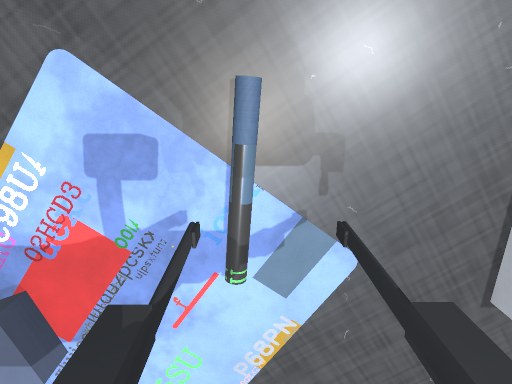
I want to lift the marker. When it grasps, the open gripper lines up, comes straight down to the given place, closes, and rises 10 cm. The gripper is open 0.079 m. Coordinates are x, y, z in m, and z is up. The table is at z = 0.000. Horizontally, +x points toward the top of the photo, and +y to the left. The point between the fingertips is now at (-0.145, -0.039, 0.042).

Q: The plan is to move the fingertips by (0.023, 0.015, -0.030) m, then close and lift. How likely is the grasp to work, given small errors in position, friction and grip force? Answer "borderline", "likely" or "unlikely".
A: borderline

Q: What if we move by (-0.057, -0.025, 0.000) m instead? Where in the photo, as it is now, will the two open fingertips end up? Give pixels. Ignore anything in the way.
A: (243, 310) and (367, 309)

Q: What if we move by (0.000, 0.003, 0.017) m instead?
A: (189, 242) and (339, 241)

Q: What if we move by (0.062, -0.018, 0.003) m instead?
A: (228, 117) and (382, 118)

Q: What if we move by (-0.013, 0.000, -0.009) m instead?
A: (203, 242) and (330, 242)

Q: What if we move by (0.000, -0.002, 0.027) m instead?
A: (195, 251) and (355, 250)

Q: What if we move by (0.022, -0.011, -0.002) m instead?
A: (218, 190) and (358, 190)

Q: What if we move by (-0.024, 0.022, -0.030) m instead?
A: (178, 243) and (291, 243)

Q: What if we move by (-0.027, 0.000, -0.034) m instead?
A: (210, 244) and (320, 244)
